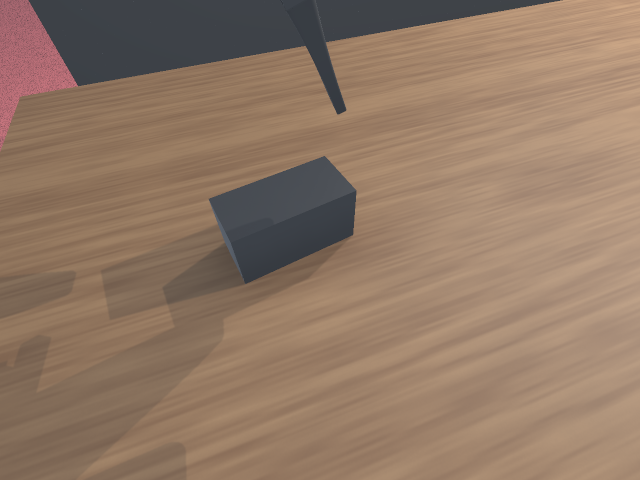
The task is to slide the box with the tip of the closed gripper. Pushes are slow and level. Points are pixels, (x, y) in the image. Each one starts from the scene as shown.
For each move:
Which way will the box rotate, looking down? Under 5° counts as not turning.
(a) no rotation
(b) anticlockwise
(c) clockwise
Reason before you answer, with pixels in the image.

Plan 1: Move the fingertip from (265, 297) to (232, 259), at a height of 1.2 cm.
Center of mass: (286, 218)
Looking along the push, its line passes 4.0 cm left of the center of mass.
Pushing on the left turns it clockwise.
Answer: c

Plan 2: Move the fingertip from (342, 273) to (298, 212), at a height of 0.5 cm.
Center of mass: (286, 218)
Looking along the push, its line passes 1.4 cm right of the center of mass.
Pushing on the right turns it counterclockwise.
Answer: b
